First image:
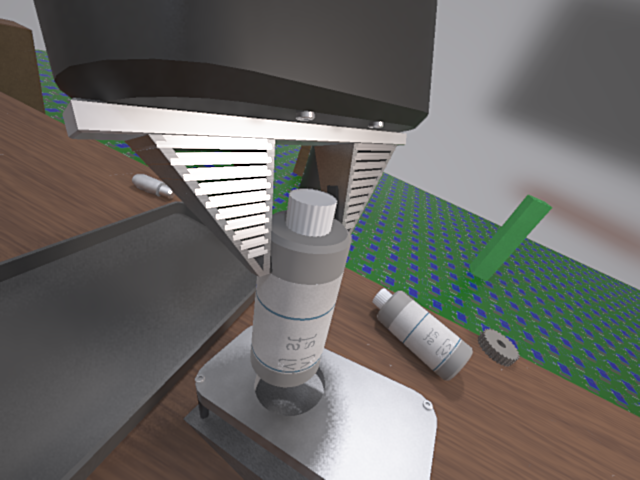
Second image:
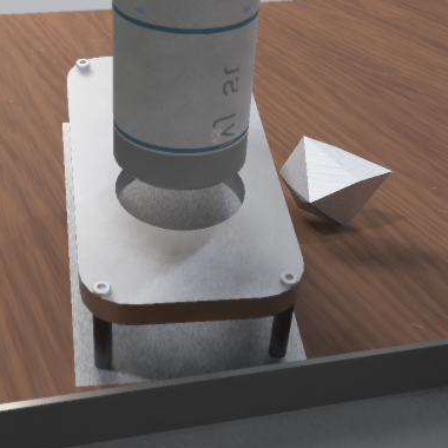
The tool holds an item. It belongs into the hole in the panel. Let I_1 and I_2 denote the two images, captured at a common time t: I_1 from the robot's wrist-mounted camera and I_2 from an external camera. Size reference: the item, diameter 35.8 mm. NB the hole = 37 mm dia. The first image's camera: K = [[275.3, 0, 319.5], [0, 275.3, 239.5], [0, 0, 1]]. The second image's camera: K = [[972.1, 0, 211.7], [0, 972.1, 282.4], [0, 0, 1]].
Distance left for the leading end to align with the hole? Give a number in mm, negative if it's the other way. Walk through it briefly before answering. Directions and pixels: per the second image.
Leading end at (179, 159), hole at (180, 188)
Gap along the axis ≈ 13.6 mm
Pushed straight in, it lands at (177, 198)
Its miss has a component of 2.2 px left
Scale that way ≈ 3.54 px/mm
Offset = 2.2 / 3.54 = 0.6 mm
Final answer: -0.6

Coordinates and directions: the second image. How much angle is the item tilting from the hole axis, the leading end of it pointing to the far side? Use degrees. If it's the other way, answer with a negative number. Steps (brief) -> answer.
If it were straight, the item would be seen about 54° from end-on
It's seen about 60° from end-on
Its back end leans 60 - 54 = 6° to the far side, so its leading end points to the near side
Final answer: -6

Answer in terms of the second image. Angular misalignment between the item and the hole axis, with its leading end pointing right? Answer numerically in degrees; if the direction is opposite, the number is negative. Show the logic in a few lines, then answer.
Leading end at (179, 159)
30 mm back along its center line: (183, 55)
If it were straight, that would be at (184, 62)
The difference has a component of 0.8 px left
At about 3.98 px/mm, that's 0.8 / 3.98 = 0.2 mm
Its back end leans asin(0.2 / 30) = 0° that way
Final answer: 0

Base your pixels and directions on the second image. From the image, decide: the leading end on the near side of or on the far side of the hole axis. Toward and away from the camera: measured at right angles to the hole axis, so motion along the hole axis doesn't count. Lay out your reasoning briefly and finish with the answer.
The second image: leading end at (179, 159), hole at (180, 188)
The first image: leading end at (285, 357), hole at (290, 381)
Let g be the gap along the axis, d the offset away from the second image's camera, and s the offset to the right in the second image
s ≈ -0.6 mm
In the second image it looks 7.8 mm out along the axis: 0.79 g + 0.62 d = 7.8
In the first image it looks 11.2 mm out along the axis: 0.62 g - 0.49 d - 0.61 s = 11.2
Solving: g = 13.7 mm, d = -4.8 mm
Final answer: near side
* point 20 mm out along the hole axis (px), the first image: (291, 353)
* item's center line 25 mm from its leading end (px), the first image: (291, 321)
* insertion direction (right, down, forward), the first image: [-0.08, 0.91, 0.40]
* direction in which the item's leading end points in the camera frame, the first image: [-0.18, 0.87, 0.45]
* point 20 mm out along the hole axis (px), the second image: (183, 129)
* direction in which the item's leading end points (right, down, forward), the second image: [-0.06, 0.79, 0.60]
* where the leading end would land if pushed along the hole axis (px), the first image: (284, 375)

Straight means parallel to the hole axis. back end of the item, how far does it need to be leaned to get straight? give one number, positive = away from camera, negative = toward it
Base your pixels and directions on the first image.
+4°

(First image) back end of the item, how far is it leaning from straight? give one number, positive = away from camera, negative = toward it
-4°
